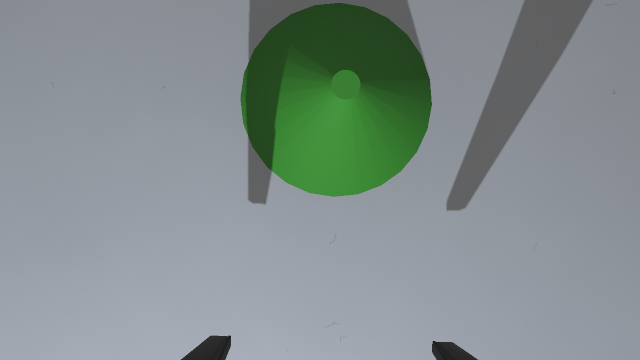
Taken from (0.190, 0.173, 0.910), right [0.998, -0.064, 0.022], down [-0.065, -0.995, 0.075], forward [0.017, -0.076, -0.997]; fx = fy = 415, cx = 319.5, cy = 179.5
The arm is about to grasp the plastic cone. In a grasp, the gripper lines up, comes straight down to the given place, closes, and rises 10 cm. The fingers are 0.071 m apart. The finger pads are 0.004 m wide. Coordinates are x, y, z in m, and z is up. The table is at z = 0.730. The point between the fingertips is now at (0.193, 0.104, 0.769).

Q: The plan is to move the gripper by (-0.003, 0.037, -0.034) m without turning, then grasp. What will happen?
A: The fingers miss it, and close on air.

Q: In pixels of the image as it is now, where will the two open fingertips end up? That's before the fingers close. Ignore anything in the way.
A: (231, 220) and (397, 226)

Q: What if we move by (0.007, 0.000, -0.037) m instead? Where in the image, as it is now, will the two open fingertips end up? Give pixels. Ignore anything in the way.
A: (264, 300) and (423, 305)

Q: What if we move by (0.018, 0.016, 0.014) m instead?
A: (275, 307) and (499, 314)

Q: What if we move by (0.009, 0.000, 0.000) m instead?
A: (255, 339) and (456, 344)

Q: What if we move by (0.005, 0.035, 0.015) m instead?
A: (230, 253) and (458, 261)
